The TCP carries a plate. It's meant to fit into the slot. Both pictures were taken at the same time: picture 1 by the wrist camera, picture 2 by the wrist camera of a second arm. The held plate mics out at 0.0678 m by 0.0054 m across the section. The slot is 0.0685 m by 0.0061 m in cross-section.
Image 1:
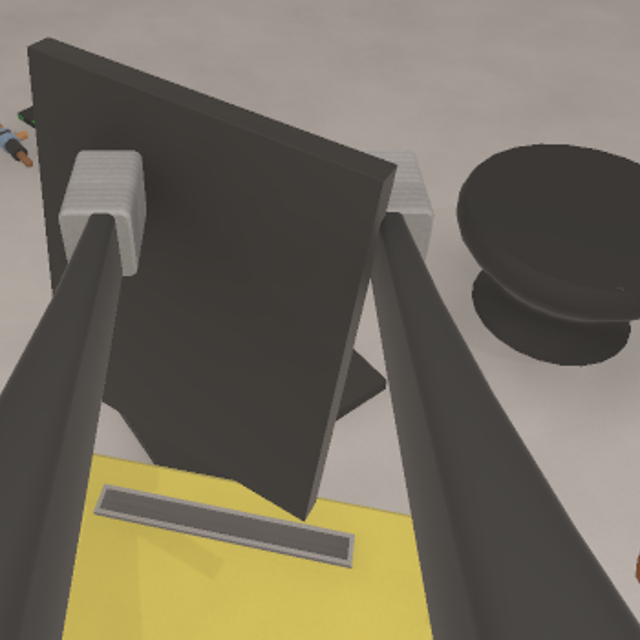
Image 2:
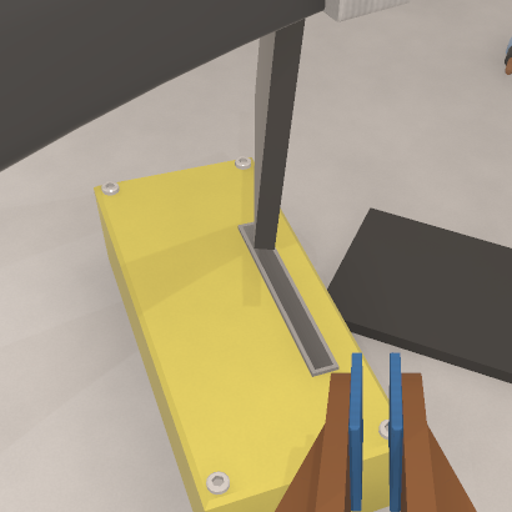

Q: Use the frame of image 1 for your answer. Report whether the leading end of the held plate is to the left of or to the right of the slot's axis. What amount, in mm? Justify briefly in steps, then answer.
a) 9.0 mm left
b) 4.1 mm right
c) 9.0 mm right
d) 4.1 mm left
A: Lower end at (179, 436), slot at (222, 522)
Gap along the axis ≈ 44.6 mm
Pushed straight in, it lands at (189, 533)
Its miss has a component of 33.4 px to the left
Scale that way ≈ 3.71 px/mm
Offset = 33.4 / 3.71 = 9.0 mm
Final answer: a

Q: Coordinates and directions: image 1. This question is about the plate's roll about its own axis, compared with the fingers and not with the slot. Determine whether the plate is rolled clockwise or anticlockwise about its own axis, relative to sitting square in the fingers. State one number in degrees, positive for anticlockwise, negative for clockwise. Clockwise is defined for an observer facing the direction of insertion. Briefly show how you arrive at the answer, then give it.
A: Across its lower end, its midline runs from (68, 370) to (310, 512)
Square in the fingers, that would run from (32, 428) to (325, 444)
So it's rolled about 31° clockwise
Final answer: -31

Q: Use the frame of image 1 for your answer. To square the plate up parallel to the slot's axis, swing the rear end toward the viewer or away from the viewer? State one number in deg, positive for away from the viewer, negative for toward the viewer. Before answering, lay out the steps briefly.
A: If it were straight, the plate would be seen about 34° from end-on
It's seen about 36° from end-on
Its rear end leans 36 - 34 = 2° away from the viewer, so its lower end points toward the viewer
Final answer: -2

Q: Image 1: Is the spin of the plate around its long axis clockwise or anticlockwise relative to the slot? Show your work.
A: Across its lower end, its midline runs from (68, 370) to (310, 512)
Matched to the slot, that would run from (42, 404) to (325, 470)
So it's rolled about 19° clockwise
Final answer: Clockwise

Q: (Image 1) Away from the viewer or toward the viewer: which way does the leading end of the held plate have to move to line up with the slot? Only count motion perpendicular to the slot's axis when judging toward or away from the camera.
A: Away

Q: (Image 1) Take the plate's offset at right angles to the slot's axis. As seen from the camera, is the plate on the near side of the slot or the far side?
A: near
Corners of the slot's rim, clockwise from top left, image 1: (106, 488), (349, 537), (347, 560), (99, 508)
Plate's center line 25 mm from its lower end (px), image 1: (183, 363)
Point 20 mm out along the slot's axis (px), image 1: (220, 482)
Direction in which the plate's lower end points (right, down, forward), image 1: [-0.07, 0.80, 0.60]
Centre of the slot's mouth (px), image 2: (284, 290)
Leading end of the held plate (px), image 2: (263, 164)
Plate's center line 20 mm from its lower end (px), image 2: (270, 103)
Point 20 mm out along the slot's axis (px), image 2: (286, 244)
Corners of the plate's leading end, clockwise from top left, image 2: (255, 92), (272, 94), (274, 250), (253, 249)
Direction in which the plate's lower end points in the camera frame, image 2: [-0.14, 0.58, 0.81]
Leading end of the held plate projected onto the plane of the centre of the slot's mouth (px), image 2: (263, 277)

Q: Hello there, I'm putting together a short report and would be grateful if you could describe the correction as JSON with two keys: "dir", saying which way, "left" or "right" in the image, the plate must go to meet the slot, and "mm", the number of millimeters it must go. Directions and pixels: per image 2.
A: {"dir": "right", "mm": 7.2}
